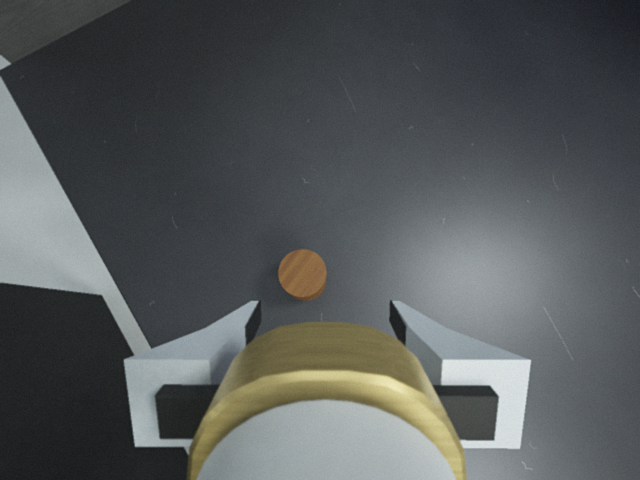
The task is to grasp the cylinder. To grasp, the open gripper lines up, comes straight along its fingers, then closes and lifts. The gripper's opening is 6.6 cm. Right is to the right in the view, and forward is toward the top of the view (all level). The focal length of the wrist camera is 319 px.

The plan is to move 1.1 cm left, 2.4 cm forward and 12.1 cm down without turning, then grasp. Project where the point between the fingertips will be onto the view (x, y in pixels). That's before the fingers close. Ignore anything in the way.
(313, 287)

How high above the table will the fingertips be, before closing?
1.5 cm

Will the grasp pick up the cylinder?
Yes.

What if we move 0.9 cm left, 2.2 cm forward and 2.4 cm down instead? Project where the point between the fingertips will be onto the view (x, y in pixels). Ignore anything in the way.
(309, 274)

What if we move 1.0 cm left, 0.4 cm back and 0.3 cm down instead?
(305, 319)

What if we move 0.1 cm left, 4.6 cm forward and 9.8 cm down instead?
(323, 258)

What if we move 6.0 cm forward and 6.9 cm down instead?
(324, 234)

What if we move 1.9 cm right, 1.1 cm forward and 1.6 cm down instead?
(357, 291)

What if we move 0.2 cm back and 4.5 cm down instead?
(325, 316)

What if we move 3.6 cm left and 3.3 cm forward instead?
(257, 247)

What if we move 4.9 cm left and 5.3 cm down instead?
(252, 313)
